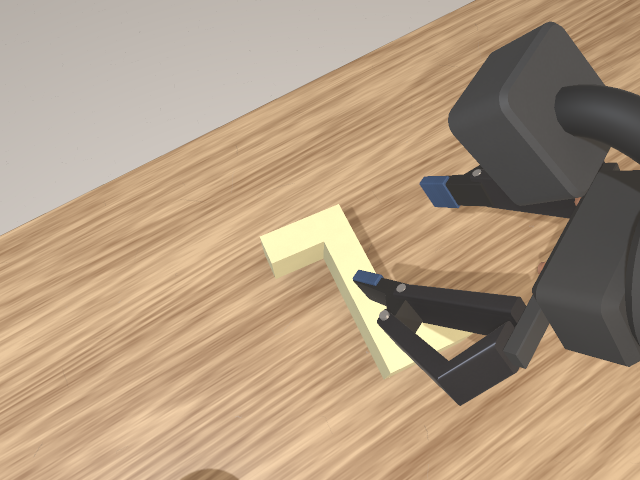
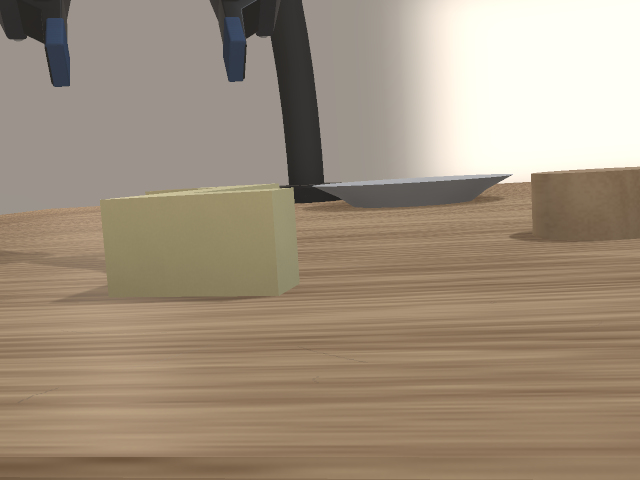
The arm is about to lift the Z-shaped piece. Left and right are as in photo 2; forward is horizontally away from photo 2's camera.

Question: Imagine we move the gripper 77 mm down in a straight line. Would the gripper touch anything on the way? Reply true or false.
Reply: true
